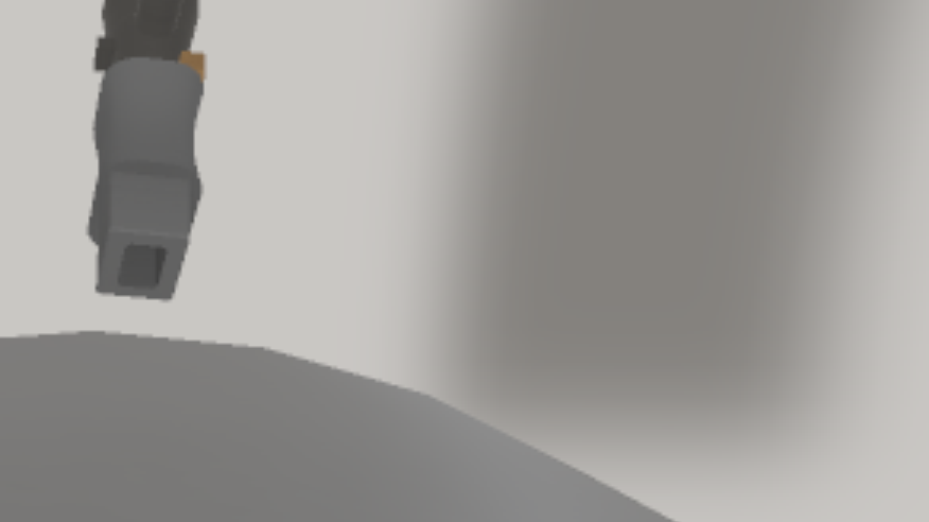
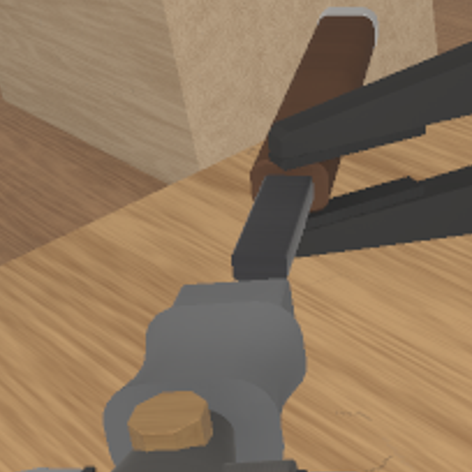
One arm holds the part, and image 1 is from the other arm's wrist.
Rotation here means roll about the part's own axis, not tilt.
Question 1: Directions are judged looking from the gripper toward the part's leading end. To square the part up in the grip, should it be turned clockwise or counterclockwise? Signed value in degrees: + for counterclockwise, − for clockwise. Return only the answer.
-5.2
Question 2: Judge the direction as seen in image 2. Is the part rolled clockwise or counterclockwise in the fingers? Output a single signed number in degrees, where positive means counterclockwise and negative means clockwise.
5.2
